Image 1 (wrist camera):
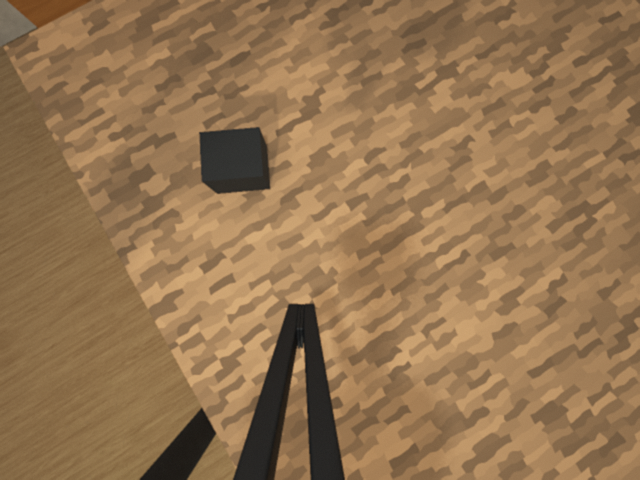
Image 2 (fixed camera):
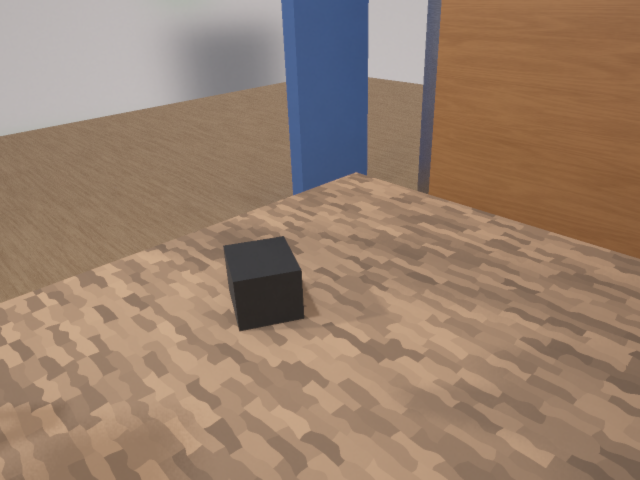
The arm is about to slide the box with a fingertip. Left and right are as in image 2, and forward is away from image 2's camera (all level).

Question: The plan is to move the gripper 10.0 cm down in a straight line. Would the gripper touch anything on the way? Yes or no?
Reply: No
